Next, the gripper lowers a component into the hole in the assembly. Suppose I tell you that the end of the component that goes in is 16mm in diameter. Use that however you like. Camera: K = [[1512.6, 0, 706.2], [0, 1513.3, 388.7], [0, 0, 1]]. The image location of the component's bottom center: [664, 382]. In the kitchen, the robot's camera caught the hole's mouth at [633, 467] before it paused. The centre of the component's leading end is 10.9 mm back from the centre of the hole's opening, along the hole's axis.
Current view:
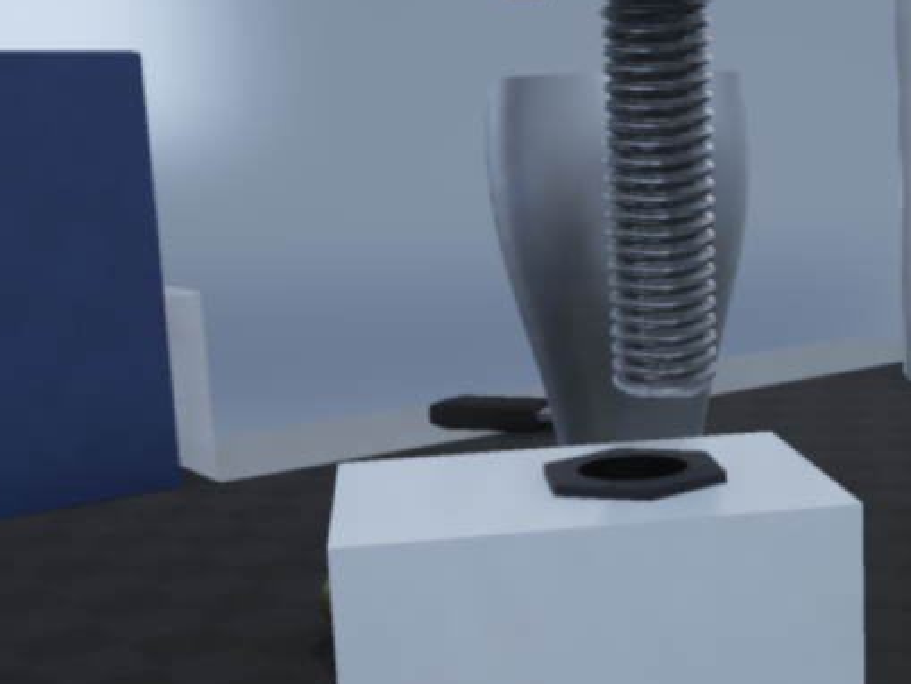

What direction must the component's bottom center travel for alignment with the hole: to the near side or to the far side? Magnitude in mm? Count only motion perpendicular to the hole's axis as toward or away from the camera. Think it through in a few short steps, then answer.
Bottom at [664, 382], hole at [633, 467]
Gap along the axis ≈ 10.9 mm
Pushed straight in, it lands at [667, 453]
Its miss has a component of 12.9 px to the far side
Scale that way ≈ 1.49 px/mm
Offset = 12.9 / 1.49 = 8.7 mm
=> Near side, 8.7 mm
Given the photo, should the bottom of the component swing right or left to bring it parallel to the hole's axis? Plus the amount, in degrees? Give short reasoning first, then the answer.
Bottom at [664, 382]
50 mm back along its center line: [655, 43]
If it were straight, that would be at [652, 41]
The difference has a component of 2.4 px right
At about 7.05 px/mm, that's 2.4 / 7.05 = 0.3 mm
Its tail end leans asin(0.3 / 50) = 0° that way
=> 0 degrees
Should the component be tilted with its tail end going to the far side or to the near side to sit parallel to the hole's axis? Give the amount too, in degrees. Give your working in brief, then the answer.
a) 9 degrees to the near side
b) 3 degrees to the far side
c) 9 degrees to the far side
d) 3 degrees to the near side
If it were straight, the component would be seen about 80° from end-on
It's seen about 71° from end-on
Its tail end leans 80 - 71 = 9° to the near side, so its bottom points to the far side
=> c
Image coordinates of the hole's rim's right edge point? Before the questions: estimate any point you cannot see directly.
[689, 465]
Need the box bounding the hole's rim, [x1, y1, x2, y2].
[576, 454, 689, 480]
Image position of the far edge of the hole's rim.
[633, 455]
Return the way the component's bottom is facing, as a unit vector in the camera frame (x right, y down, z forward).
[0.02, 0.94, 0.34]
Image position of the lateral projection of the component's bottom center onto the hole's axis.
[630, 393]
